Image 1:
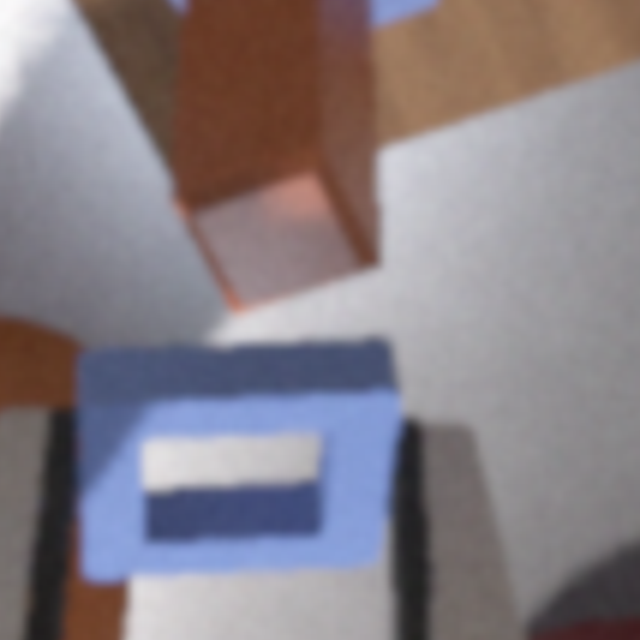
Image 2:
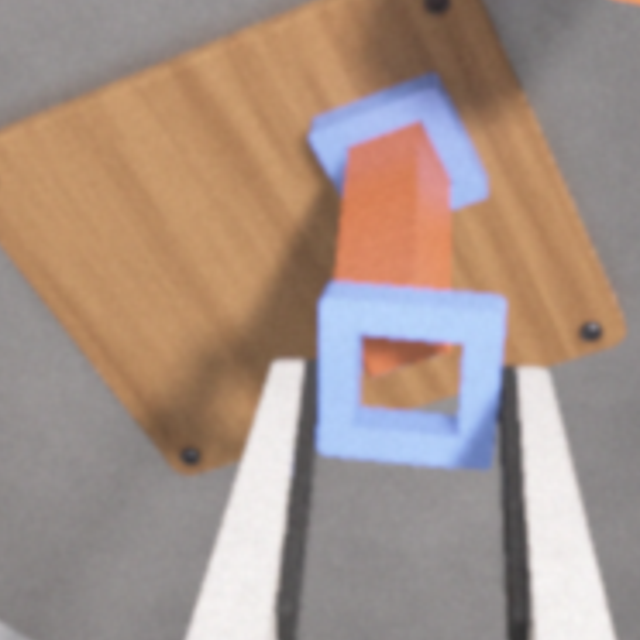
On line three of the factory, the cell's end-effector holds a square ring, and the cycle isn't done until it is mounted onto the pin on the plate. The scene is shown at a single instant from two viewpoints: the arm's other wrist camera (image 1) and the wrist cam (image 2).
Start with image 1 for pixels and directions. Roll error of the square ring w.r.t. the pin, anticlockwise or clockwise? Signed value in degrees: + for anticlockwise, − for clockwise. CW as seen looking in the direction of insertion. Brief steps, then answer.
Across its leading end, its midline runs from (79, 439) to (381, 424)
Matched to the pin, that would run from (94, 475) to (372, 387)
So it's rolled about 25° clockwise
Answer: -25
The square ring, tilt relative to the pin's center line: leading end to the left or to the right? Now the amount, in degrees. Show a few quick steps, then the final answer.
Leading end at (231, 432)
10 mm back along its center line: (243, 555)
If it were straight, that would be at (227, 533)
The difference has a component of 15.7 px to the right
At about 15.25 px/mm, that's 15.7 / 15.25 = 1.0 mm
Its tail end leans asin(1.0 / 10) = 6° that way, so its leading end points to the left
Answer: 6° left
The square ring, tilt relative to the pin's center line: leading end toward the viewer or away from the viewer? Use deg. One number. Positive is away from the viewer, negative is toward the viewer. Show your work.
If it were straight, the square ring would be seen about 41° from end-on
It's seen about 55° from end-on
Its tail end leans 55 - 41 = 14° away from the viewer, so its leading end points toward the viewer
Answer: -14
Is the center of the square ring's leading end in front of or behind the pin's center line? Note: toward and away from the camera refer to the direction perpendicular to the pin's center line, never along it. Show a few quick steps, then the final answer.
Image 1: leading end at (231, 432), pin at (277, 243)
Image 2: leading end at (412, 366), pin at (391, 341)
Let g be the gap along the axis, d the offset away from image 1's camera, and s the offset to the right in image 1
s ≈ -2.9 mm
In image 1 it looks 12.9 mm out along the axis: 0.6 g + 0.8 d + 0.01 s = 12.9
In image 2 it looks 2.9 mm out along the axis: 0.64 g - 0.76 d + 0.03 s = 2.9
Solving: g = 12.6 mm, d = 6.7 mm
Answer: behind
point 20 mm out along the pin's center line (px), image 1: (275, 430)
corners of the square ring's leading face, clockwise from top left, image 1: (76, 346), (394, 332), (370, 508), (82, 523)
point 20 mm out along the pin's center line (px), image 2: (385, 450)
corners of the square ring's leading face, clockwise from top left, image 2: (327, 279), (506, 295), (494, 449), (325, 433)
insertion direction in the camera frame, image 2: [0.04, -0.64, 0.76]
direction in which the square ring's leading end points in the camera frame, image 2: [0.14, -0.45, 0.88]
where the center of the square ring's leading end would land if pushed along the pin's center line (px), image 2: (414, 300)
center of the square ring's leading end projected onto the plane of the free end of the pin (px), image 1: (234, 316)
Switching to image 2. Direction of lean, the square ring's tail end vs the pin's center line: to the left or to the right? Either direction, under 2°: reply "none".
left
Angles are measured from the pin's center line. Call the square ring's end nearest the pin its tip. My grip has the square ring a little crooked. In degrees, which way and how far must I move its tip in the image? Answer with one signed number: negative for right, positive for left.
6°
